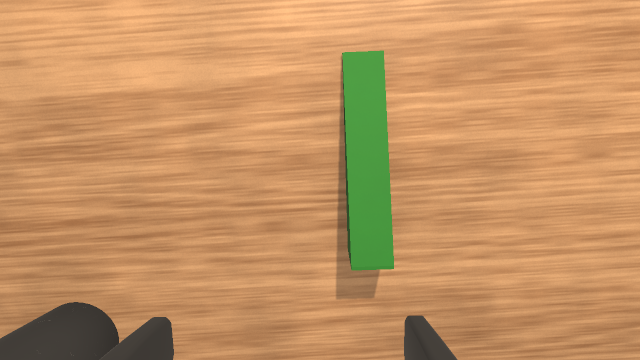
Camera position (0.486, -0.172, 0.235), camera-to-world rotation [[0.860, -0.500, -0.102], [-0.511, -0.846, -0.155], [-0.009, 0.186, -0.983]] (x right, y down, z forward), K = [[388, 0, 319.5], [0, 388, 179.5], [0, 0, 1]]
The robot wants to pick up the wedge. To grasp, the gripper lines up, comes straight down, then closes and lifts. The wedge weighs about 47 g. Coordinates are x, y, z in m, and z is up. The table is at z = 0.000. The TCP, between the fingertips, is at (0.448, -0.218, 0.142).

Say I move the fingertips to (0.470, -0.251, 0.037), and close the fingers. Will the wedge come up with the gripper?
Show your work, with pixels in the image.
Open fingertips: (315, 251) and (429, 250)
Their height above the table: 0.037 m
Way in: clear.
Between the pads: nothing. They close 0.004 m short of it.
Answer: No
